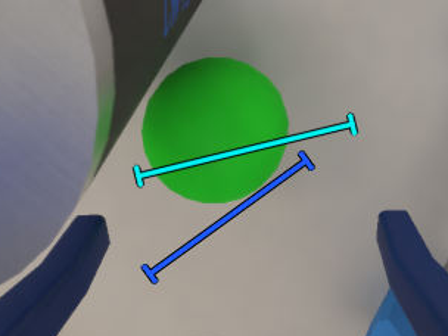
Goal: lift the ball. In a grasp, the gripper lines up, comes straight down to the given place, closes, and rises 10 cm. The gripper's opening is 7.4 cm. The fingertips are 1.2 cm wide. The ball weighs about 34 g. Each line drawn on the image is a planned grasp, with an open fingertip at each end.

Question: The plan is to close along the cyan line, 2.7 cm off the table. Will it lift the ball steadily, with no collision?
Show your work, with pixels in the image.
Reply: Open fingertips: (138, 176) and (352, 124)
Way in: clear.
The fingers overlap it by 2.0 cm from their tips.
Width at the pads: 4.4 cm
Once gripped, the pads press on it about 20° from head-on.
Weight: about 34 g
Center of mass: (217, 128), 0.8 cm horizontally from the middle of where it's gripped
The pads can hold that.
Answer: Yes.
